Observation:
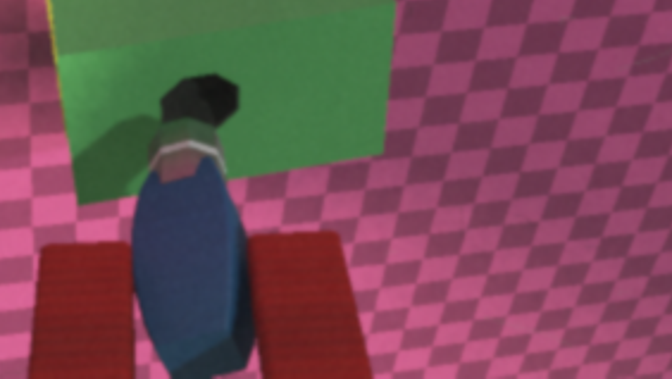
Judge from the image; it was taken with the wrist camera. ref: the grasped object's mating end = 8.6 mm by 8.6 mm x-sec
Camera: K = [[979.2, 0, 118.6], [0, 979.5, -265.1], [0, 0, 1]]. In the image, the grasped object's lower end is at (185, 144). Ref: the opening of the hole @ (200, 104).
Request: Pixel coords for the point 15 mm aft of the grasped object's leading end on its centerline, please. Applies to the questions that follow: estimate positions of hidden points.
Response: (193, 251)
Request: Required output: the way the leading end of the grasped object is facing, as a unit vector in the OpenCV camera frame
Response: [0.01, -0.41, 0.91]
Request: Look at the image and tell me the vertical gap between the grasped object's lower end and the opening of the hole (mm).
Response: 6.3
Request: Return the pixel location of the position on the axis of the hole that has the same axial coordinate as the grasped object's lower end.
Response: (211, 144)
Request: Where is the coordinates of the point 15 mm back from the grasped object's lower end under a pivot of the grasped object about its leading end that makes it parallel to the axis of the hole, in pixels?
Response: (212, 256)
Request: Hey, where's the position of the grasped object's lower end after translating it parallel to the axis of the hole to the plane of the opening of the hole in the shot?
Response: (175, 103)
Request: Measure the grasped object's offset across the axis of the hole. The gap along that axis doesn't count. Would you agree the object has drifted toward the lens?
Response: Yes
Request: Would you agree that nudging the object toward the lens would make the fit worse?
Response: Yes
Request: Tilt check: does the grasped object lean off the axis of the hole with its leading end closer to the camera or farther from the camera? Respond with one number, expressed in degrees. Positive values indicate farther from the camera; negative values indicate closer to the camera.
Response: 5
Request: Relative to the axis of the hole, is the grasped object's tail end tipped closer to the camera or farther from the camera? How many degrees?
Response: 5 degrees closer
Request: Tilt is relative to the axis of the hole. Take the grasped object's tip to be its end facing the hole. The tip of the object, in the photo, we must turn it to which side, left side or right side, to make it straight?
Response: left
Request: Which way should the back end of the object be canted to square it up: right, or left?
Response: It should be canted right.
